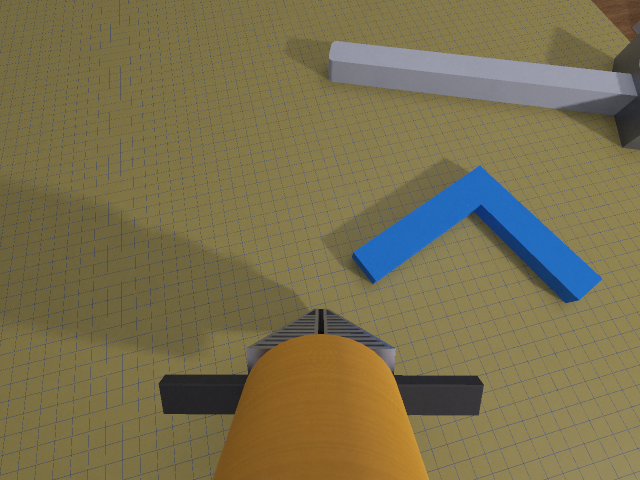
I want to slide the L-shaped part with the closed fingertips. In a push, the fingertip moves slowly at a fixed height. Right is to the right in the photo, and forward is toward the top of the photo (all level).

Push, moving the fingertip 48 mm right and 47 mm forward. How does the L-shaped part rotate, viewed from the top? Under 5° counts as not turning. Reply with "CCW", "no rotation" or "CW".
CW
